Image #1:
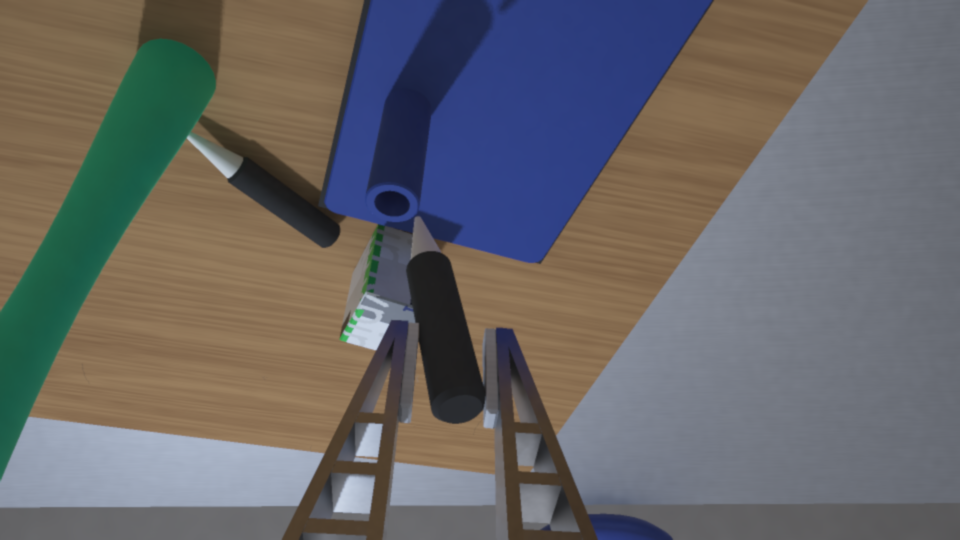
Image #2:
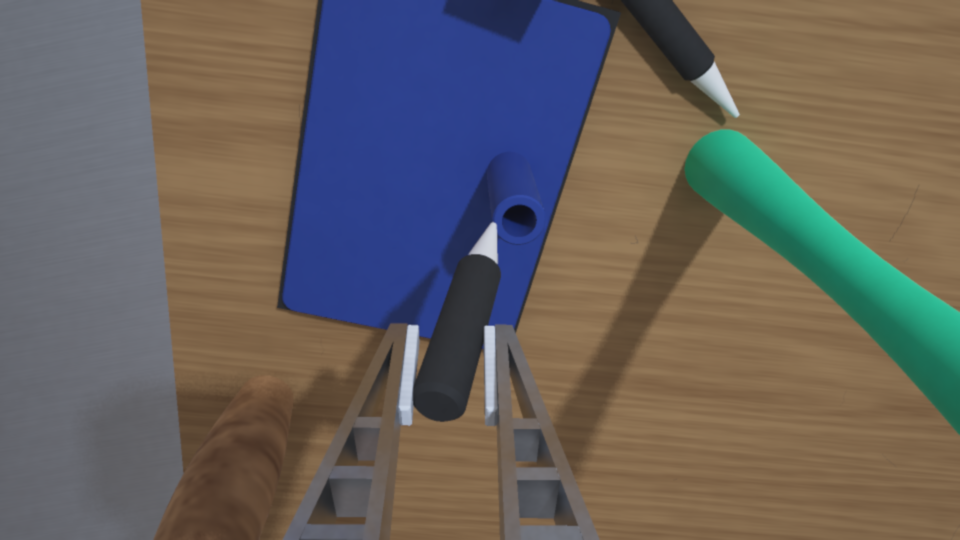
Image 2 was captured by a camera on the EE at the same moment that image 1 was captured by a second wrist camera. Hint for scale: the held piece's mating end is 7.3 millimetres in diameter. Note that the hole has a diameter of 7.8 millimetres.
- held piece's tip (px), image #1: (417, 219)
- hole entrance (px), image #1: (392, 203)
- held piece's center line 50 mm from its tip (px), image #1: (457, 398)
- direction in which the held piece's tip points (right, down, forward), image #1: [-0.19, -0.64, 0.74]
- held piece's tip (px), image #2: (493, 225)
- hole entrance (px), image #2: (519, 221)
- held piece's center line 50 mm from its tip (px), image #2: (440, 395)
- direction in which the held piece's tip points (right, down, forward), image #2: [0.19, -0.61, 0.77]
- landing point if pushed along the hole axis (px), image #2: (492, 219)
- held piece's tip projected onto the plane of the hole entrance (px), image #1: (419, 207)
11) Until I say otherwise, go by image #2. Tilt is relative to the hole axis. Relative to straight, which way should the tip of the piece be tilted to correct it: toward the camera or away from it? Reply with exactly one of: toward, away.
away
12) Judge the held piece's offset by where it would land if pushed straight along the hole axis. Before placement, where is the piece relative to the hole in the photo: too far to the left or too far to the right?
It's too far to the left.
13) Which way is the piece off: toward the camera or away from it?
Toward the camera, 1.5 mm.
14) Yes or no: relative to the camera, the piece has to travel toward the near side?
No
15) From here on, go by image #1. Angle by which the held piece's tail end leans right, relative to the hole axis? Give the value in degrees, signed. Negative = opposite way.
+11
